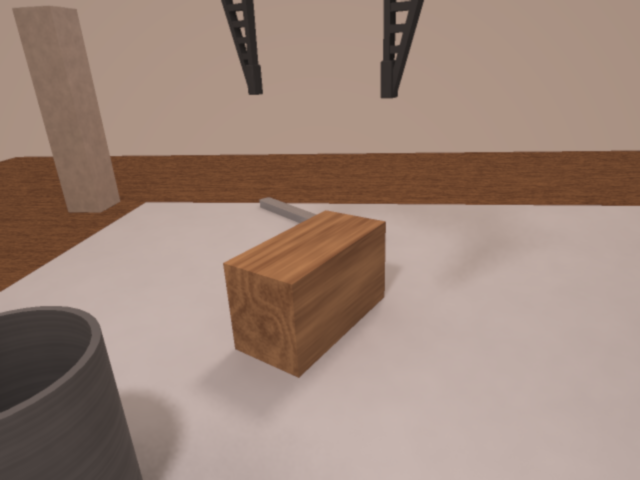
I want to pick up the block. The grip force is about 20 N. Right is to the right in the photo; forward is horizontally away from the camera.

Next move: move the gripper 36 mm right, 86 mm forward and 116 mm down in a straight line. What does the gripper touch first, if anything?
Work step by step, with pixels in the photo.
Path of the gripper's tip: (315, 96) to (367, 234)
Height above the table: 174 mm to 58 mm
After 136 mm, a finger hits the block at (318, 216).
Answer: The block
